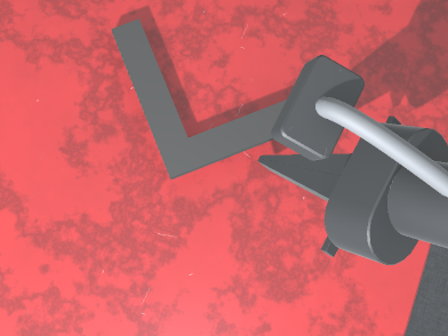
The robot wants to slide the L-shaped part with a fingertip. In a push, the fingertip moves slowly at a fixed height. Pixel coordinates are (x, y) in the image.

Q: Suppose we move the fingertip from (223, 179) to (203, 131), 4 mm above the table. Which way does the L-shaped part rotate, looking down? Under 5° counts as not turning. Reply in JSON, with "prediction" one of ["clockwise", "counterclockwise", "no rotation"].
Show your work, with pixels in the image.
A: In the image, it goes mostly up.
The center of mass is at (195, 112).
The push's line passes through the center of mass.
Pushing up, through the center of mass, slides it with almost no turn.
Answer: {"prediction": "no rotation"}
